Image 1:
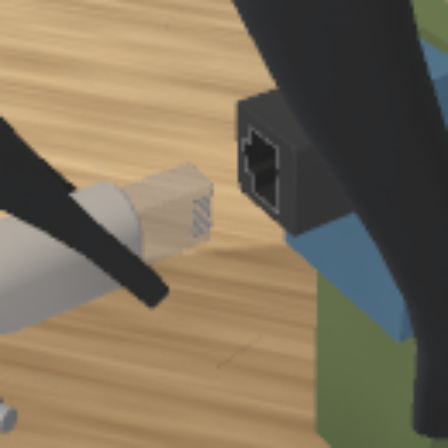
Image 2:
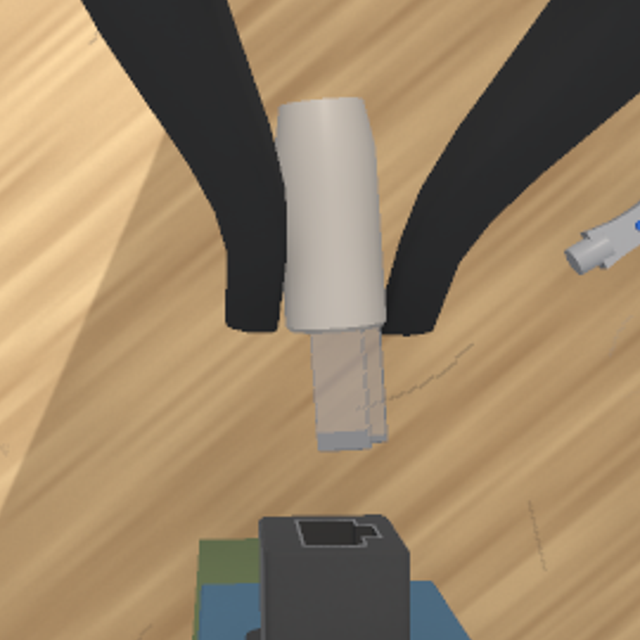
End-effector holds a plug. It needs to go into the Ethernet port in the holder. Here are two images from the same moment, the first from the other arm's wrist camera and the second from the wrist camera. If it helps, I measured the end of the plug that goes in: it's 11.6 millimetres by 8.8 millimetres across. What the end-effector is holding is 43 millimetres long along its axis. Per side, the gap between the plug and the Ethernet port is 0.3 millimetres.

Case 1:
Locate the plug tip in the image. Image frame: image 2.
(343, 440)

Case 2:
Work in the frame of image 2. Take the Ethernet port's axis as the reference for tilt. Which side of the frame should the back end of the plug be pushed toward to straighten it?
Right

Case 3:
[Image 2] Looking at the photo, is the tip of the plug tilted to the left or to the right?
To the right.

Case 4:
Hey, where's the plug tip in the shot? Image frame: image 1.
(201, 201)

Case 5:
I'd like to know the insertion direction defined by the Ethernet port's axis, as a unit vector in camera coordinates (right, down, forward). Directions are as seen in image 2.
[0.02, 1.00, 0.04]

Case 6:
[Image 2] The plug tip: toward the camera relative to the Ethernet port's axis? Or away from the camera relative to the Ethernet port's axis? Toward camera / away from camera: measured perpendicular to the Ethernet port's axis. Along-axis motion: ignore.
Away

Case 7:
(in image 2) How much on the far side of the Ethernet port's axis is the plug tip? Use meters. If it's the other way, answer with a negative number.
0.0032

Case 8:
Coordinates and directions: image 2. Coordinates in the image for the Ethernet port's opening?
(329, 532)

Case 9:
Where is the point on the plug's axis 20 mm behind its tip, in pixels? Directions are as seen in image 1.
(94, 242)

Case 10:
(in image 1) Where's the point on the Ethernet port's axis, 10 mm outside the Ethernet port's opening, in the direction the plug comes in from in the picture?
(213, 190)

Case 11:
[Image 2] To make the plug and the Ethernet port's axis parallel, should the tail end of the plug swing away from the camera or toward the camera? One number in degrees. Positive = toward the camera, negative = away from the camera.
-3

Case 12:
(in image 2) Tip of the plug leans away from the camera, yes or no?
Yes

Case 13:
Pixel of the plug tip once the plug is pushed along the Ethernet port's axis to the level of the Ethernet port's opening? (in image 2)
(344, 525)

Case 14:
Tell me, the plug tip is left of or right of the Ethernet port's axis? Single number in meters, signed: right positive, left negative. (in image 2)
0.0019

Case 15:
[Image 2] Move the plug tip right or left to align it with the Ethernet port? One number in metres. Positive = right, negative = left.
-0.0019

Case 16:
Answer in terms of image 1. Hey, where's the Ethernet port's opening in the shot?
(264, 170)

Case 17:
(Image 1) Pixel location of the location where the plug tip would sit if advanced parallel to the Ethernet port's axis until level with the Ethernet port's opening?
(257, 179)

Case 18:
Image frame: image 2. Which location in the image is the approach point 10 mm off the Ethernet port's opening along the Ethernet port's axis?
(328, 453)

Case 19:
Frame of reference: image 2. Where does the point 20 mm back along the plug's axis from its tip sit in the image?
(333, 286)
